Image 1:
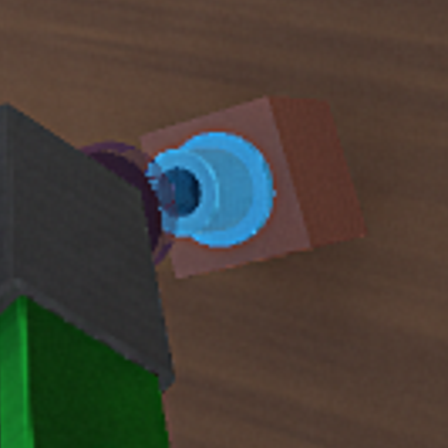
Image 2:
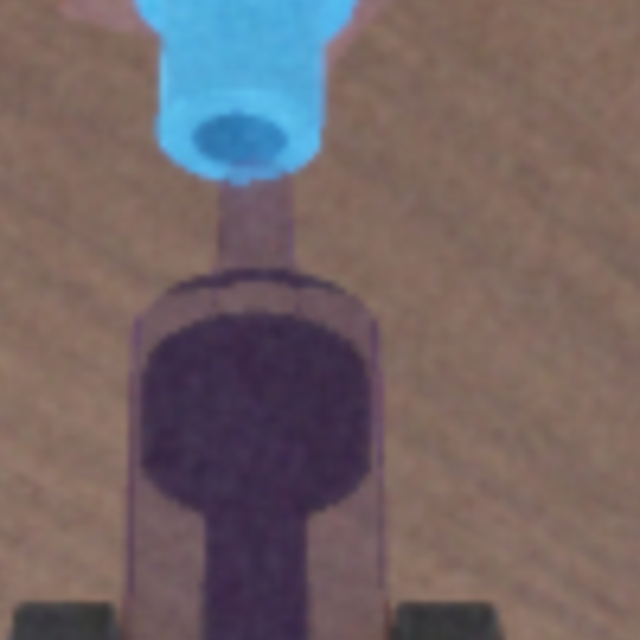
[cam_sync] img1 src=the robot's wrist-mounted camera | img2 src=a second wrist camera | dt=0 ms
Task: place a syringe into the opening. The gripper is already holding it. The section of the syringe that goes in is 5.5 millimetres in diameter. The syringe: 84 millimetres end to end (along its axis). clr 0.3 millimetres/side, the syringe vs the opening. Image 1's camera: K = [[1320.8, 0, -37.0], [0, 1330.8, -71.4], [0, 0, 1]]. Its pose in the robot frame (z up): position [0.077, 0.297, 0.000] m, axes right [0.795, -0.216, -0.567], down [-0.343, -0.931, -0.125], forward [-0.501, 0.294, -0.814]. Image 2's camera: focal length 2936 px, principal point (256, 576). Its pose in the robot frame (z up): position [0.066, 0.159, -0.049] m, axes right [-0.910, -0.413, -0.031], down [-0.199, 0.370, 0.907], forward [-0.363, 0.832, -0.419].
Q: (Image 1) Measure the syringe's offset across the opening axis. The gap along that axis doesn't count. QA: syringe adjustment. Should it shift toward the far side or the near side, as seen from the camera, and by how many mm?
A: Near side, 2 mm
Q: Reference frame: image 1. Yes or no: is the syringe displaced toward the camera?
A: No
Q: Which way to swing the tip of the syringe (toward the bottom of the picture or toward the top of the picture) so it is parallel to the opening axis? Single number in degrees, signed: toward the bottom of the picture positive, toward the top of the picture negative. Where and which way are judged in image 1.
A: 6.7
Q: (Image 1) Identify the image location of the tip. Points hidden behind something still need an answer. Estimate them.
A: (159, 192)
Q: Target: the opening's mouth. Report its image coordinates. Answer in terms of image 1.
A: (178, 192)
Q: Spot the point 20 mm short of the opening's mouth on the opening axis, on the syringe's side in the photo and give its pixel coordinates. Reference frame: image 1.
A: (102, 198)
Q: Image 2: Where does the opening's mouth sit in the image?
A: (239, 140)
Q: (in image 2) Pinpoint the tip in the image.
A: (256, 179)
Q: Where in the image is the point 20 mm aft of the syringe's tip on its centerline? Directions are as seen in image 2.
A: (256, 431)
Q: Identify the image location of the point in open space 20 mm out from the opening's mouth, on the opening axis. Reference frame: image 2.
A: (228, 409)
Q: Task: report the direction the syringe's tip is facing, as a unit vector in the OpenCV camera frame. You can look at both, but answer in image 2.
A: [0.00, -0.85, 0.53]
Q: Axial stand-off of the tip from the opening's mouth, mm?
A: 2 mm
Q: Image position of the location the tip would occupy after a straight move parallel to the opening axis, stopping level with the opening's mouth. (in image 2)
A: (257, 148)
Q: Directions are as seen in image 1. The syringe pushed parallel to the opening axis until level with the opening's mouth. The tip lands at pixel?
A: (167, 191)
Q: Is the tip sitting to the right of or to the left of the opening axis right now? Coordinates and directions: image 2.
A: right
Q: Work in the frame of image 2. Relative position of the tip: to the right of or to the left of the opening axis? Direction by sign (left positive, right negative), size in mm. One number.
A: -1
